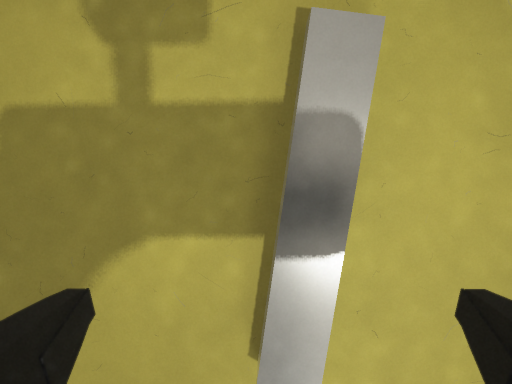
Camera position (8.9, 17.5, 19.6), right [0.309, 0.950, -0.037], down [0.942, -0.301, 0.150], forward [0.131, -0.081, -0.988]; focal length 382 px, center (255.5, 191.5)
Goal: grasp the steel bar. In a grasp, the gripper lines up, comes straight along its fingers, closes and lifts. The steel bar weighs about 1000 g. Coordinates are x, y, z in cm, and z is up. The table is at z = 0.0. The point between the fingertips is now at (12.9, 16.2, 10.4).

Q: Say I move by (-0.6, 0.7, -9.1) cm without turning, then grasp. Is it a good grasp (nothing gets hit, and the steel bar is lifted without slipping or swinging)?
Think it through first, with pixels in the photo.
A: Open fingertips: (186, 205) and (378, 204)
Their height above the table: 1.3 cm
Way in: clear.
The fingers overlap it by 1.1 cm from their tips.
Width at the pads: 3.2 cm
Once gripped, the pads press on it about 5° from head-on.
Weight: about 1000 g
Center of mass: (313, 211)
The pads can hold that.
Answer: Yes

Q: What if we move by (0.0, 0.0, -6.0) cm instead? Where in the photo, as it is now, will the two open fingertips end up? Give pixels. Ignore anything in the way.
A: (158, 239) and (386, 238)
